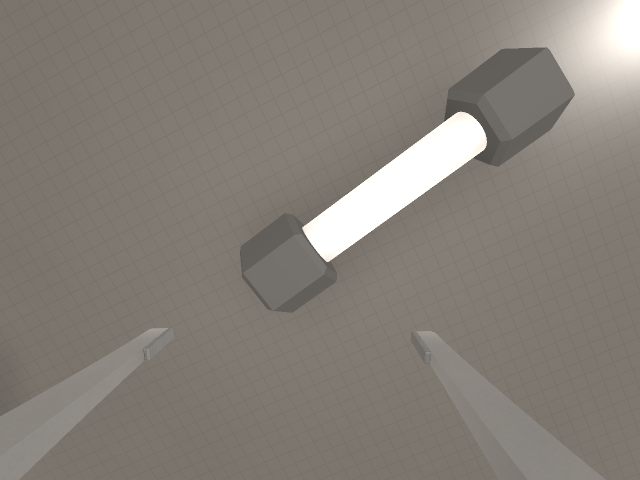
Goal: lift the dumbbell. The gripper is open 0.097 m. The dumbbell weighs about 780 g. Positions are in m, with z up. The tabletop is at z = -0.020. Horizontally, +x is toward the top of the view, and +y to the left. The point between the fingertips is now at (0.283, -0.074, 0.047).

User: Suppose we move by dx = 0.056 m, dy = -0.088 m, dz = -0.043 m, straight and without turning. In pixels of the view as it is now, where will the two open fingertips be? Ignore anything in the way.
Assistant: (374, 196) and (560, 196)

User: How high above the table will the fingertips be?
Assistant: 0.024 m

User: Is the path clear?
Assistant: No
